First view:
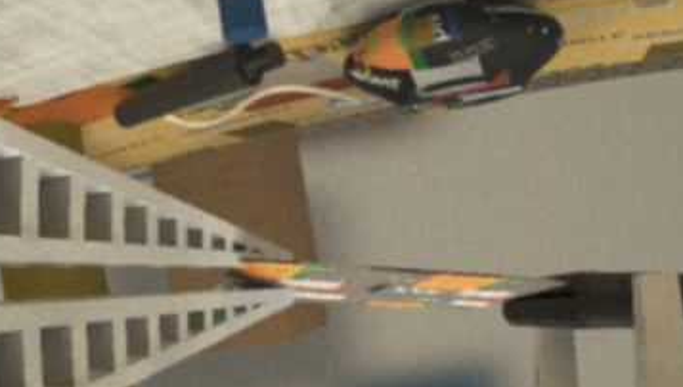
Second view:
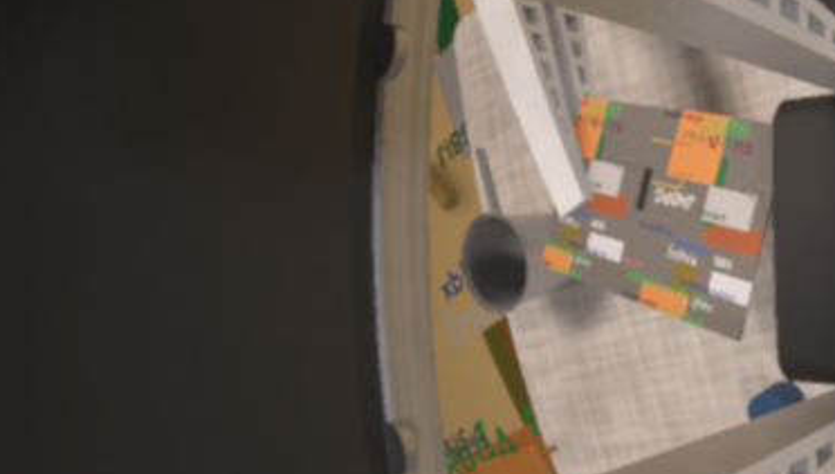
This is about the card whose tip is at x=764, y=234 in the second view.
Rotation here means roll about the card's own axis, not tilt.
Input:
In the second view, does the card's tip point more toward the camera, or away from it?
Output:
Toward

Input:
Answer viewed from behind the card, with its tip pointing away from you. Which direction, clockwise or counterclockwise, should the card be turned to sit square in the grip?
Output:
Clockwise

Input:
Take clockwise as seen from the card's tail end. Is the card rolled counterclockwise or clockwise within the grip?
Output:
Counterclockwise

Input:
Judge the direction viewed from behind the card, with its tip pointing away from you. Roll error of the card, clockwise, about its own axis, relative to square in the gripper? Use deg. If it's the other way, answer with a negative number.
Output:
-10

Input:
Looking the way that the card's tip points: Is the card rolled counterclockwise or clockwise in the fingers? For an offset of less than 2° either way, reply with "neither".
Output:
Counterclockwise
